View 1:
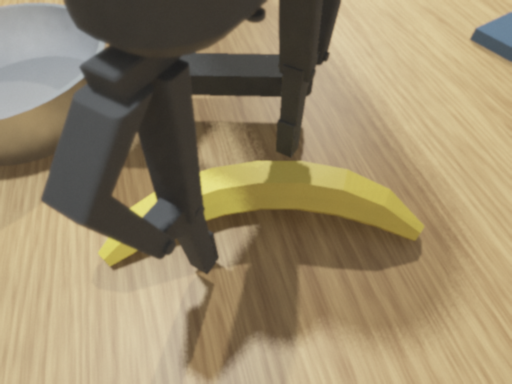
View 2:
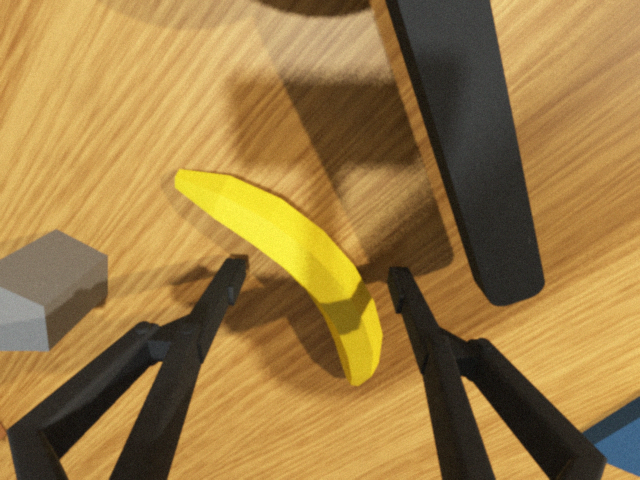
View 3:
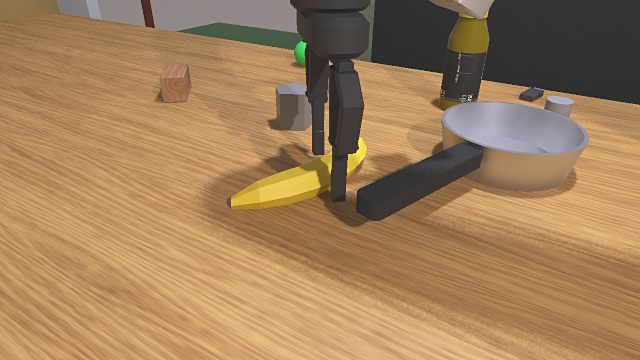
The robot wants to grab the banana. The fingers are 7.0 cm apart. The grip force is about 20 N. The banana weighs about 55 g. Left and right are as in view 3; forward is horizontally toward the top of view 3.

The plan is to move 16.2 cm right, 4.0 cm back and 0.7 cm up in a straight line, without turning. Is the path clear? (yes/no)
no
